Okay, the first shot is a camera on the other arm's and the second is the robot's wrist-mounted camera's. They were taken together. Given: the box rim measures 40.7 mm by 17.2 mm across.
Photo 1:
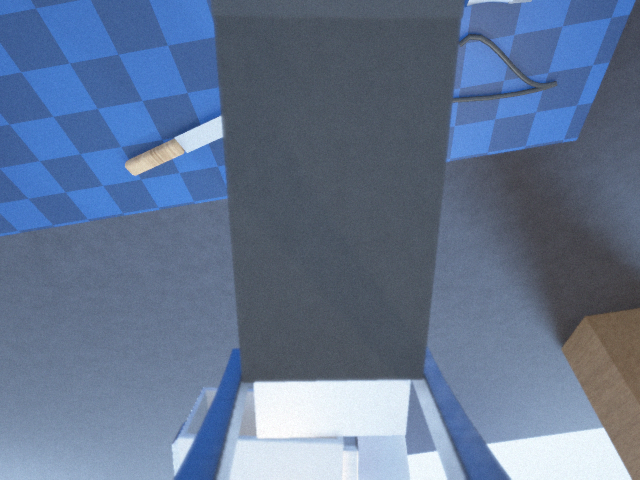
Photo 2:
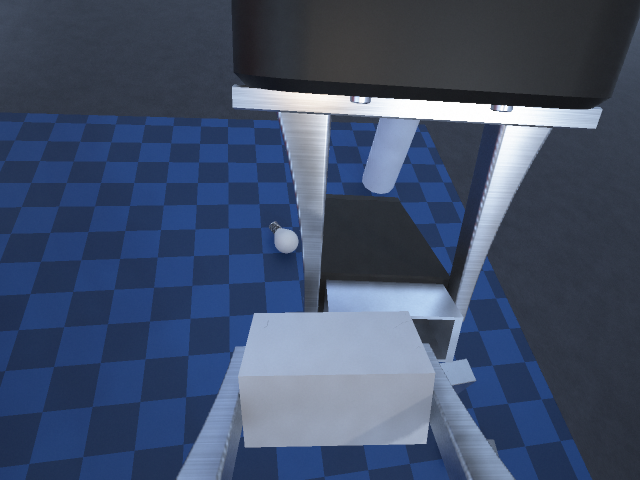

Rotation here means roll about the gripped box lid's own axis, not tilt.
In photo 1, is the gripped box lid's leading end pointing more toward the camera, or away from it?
toward
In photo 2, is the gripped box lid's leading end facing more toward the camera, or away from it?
away
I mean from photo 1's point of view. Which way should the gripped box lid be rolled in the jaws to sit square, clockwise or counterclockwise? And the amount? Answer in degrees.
0 deg
